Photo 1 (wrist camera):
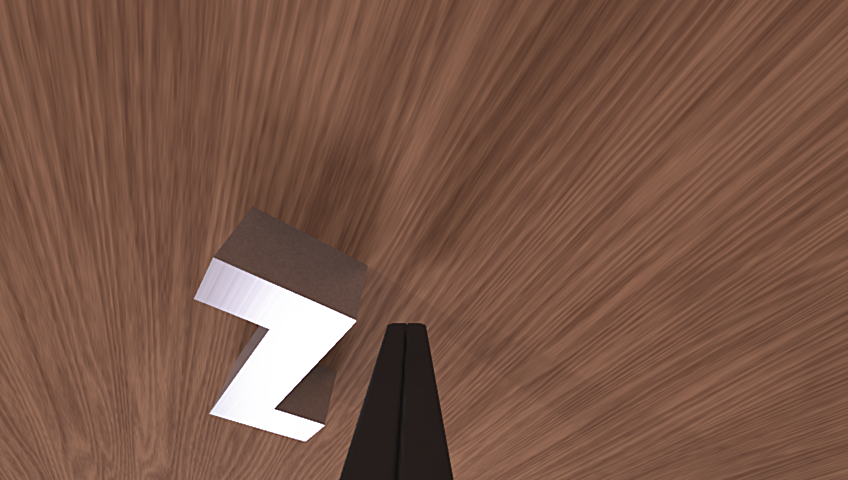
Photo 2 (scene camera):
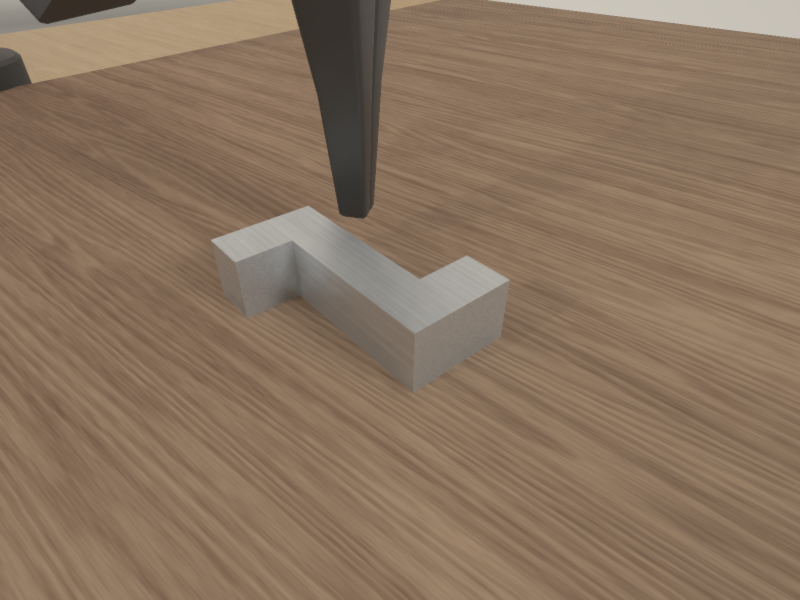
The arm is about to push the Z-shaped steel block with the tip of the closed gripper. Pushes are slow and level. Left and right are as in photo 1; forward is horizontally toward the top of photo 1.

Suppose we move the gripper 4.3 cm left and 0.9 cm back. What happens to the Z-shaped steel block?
It slides, and turns counterclockwise by about 20° (seen from above).

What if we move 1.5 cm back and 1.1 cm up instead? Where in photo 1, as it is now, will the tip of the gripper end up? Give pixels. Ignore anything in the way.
(407, 383)
